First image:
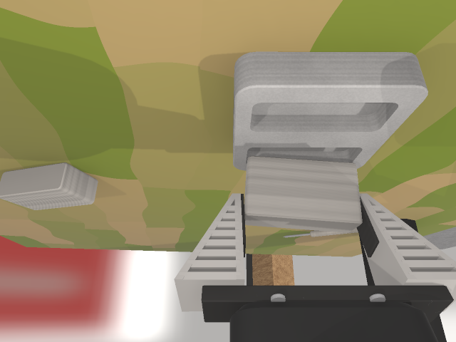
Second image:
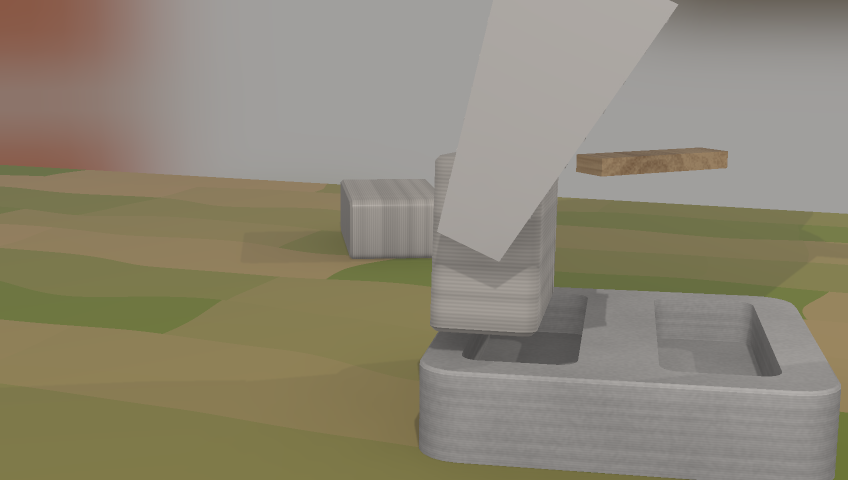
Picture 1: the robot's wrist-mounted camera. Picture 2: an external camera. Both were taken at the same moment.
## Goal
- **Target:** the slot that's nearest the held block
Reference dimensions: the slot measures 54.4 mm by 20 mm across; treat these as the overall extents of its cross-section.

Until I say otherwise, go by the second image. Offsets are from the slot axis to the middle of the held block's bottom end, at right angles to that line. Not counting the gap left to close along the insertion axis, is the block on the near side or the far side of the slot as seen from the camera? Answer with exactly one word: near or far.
far
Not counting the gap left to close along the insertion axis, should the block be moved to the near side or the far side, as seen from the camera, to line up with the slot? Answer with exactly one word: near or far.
near
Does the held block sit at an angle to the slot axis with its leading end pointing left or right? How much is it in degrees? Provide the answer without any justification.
Left, 1°
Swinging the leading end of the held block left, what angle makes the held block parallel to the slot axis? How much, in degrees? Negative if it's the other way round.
-1
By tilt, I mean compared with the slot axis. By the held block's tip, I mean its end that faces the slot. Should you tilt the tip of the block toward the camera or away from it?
away
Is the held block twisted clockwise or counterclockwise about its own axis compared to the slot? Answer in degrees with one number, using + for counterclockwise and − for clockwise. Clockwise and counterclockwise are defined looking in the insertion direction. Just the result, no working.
0
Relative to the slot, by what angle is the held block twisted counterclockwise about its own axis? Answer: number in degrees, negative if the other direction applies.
0
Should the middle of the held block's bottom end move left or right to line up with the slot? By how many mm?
Right, 6.4 mm
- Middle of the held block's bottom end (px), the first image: [298, 166]
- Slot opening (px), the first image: [301, 157]
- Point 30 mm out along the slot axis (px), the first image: [307, 215]
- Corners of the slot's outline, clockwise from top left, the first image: [247, 147], [364, 147], [349, 165], [245, 165]
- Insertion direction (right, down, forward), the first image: [0.00, -0.91, 0.41]
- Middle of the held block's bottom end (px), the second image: [497, 310]
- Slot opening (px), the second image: [530, 323]
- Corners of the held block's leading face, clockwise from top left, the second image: [470, 289], [549, 293], [531, 337], [432, 331]
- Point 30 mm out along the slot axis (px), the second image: [534, 167]
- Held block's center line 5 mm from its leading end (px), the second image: [498, 284]
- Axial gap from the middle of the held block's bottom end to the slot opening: 2.2 mm
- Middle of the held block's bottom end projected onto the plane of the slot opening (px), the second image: [497, 321]
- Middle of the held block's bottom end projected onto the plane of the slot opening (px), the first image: [298, 162]
